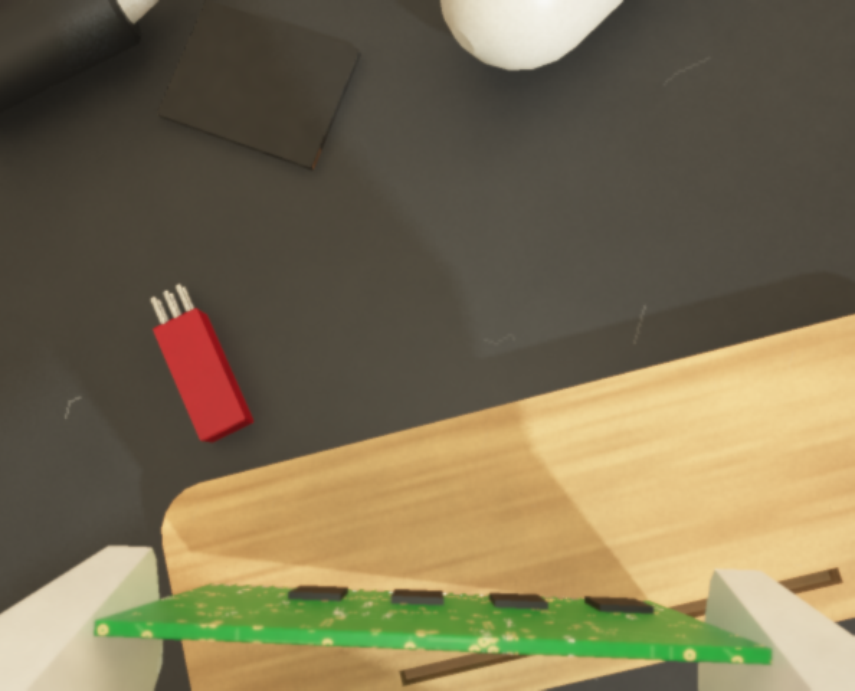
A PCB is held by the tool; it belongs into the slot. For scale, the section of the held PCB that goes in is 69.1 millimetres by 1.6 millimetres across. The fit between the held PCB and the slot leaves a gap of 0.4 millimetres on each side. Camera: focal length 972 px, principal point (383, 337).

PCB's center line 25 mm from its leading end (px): (427, 612)
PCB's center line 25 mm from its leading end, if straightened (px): (412, 616)
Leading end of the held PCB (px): (428, 596)

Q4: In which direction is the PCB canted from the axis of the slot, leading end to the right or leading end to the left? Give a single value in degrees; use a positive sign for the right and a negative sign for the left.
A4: -5

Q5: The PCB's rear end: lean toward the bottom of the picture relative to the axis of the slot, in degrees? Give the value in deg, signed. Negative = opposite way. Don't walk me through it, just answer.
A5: -1
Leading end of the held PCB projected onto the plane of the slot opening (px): (429, 594)

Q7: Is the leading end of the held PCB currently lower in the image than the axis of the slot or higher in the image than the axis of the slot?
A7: Higher

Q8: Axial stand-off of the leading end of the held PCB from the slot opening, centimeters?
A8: Unclear when looking along the axis: probably 0.00 to 1.20 cm. A look from the side would help.
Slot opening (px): (616, 627)
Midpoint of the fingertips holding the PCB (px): (427, 613)
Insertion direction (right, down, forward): [0.13, 0.16, 0.98]
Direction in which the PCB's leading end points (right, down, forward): [0.05, 0.18, 0.98]
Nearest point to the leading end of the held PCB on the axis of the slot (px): (618, 630)

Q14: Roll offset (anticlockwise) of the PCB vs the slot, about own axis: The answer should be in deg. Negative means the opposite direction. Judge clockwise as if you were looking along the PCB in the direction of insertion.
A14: -16

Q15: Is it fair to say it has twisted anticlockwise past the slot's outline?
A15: No
